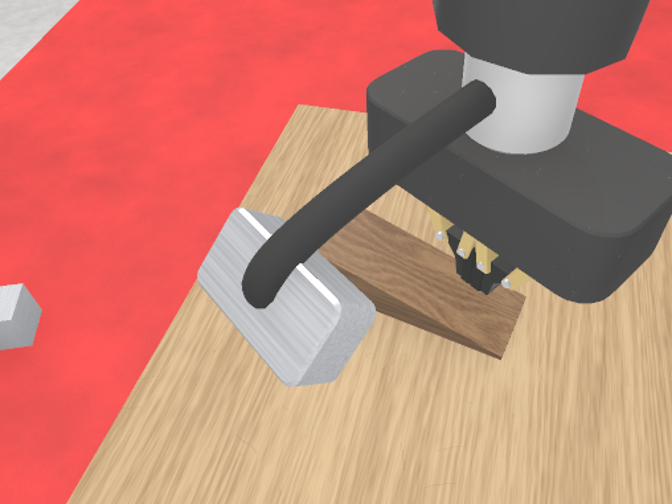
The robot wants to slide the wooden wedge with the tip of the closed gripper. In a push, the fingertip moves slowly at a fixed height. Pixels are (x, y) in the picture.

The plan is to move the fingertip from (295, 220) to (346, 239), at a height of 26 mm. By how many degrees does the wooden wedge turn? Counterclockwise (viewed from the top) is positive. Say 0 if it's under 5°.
0
